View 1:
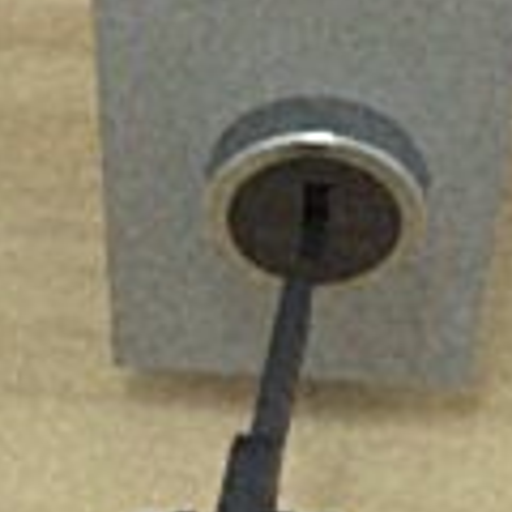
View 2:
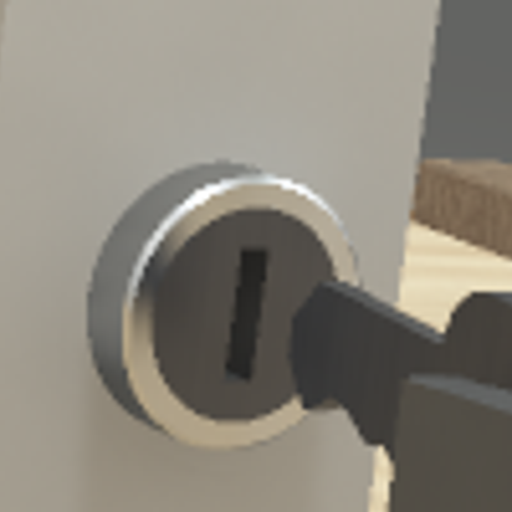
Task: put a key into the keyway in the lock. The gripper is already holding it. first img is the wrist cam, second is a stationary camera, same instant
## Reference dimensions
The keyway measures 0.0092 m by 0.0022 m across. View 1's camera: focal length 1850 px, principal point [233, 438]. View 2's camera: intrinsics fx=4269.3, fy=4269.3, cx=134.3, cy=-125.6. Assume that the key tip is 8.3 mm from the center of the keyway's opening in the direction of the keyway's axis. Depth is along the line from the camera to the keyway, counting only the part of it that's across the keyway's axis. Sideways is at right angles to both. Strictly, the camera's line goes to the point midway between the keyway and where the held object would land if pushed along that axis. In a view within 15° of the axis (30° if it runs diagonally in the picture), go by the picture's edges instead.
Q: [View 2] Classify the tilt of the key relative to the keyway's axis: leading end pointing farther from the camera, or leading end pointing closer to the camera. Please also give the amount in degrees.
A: 5.1 deg farther
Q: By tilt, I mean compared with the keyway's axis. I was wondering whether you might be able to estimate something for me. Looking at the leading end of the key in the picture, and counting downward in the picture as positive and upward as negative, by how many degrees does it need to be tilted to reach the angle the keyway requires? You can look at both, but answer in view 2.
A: +3.1°
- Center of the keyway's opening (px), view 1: [314, 222]
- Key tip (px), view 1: [300, 288]
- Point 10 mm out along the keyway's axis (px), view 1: [308, 308]
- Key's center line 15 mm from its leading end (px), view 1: [270, 429]
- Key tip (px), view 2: [303, 336]
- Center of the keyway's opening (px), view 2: [246, 315]
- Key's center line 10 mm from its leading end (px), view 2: [373, 375]
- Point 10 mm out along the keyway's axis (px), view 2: [326, 349]
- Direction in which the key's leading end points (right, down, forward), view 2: [-0.41, -0.15, 0.90]
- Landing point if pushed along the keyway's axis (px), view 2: [237, 308]
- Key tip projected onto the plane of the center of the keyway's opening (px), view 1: [305, 218]
